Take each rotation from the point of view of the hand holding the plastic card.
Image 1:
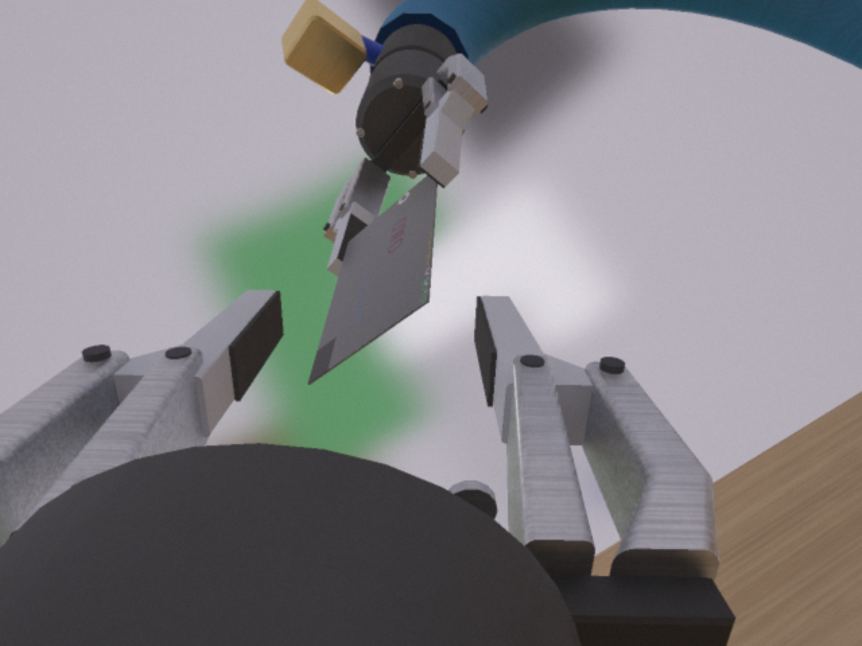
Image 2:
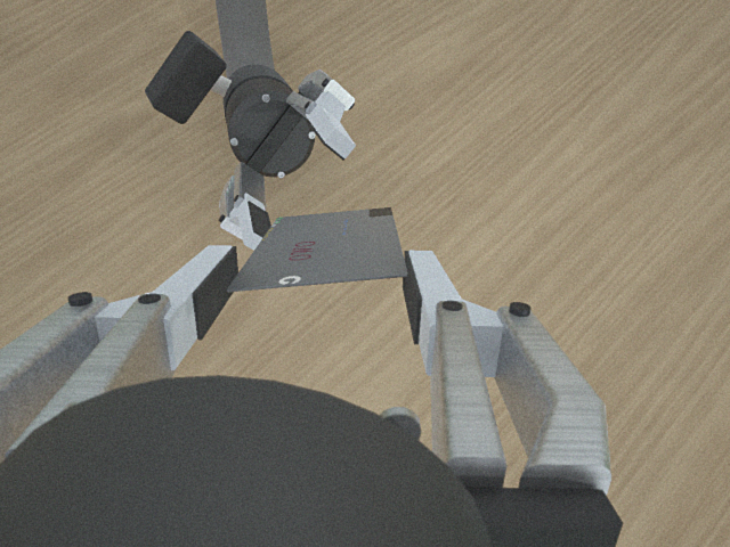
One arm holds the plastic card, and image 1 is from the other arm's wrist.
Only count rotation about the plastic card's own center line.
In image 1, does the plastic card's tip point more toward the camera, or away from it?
toward
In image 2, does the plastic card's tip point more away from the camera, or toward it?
away
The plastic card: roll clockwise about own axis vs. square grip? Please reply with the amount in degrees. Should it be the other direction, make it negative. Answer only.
-7
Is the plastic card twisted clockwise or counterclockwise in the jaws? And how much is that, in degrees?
counterclockwise, 7°
